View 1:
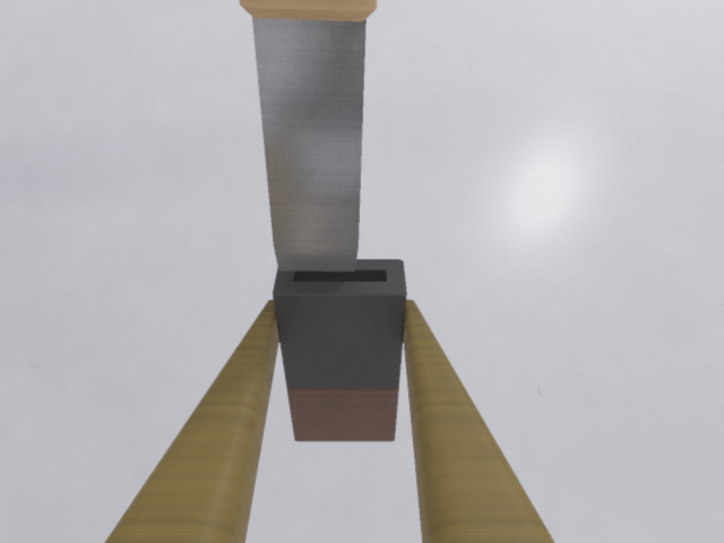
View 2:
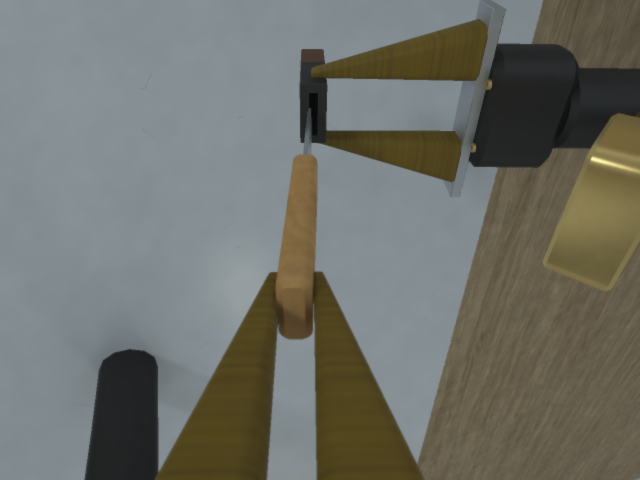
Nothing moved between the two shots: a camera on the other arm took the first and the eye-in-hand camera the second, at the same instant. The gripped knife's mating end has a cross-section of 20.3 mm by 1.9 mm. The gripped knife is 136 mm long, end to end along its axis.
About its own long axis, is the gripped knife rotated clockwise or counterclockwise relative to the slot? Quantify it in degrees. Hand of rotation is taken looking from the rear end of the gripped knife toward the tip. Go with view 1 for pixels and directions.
counterclockwise, 1°
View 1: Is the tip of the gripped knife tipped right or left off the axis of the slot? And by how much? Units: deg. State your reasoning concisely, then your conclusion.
Tip at [317, 269]
50 mm back along its center line: [310, 61]
If it were straight, that would be at [302, 64]
The difference has a component of 8.5 px right
At about 5.36 px/mm, that's 8.5 / 5.36 = 1.6 mm
Its rear end leans asin(1.6 / 50) = 2° that way, so its tip points left
Answer: left, 2°
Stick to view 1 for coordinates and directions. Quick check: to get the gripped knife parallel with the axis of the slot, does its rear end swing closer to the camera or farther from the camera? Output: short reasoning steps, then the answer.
If it were straight, the gripped knife would be seen about 50° from end-on
It's seen about 52° from end-on
Its rear end leans 52 - 50 = 2° farther from the camera, so its tip points closer to the camera
Answer: closer
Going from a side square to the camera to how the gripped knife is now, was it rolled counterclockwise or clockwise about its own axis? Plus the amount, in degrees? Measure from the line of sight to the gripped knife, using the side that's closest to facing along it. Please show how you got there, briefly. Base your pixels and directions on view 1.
Across its tip, its midline runs from [278, 269] to [355, 270]
Square to the camera, that would run from [278, 271] to [354, 268]
So it's rolled about 4° clockwise
Answer: clockwise, 4°
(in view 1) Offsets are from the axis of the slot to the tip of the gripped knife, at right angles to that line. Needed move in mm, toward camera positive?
2.2 mm
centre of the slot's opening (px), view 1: [340, 275]
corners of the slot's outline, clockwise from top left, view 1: [295, 269], [386, 269], [387, 281], [293, 281]
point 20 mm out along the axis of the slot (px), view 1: [338, 207]
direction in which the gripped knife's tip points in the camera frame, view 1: [-0.03, 0.80, 0.61]
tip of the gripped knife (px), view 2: [309, 125]
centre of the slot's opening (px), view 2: [313, 114]
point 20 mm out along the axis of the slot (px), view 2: [313, 131]
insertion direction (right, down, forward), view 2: [-0.02, -0.60, 0.80]
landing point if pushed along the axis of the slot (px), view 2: [309, 125]
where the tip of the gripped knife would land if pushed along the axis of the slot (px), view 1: [317, 271]
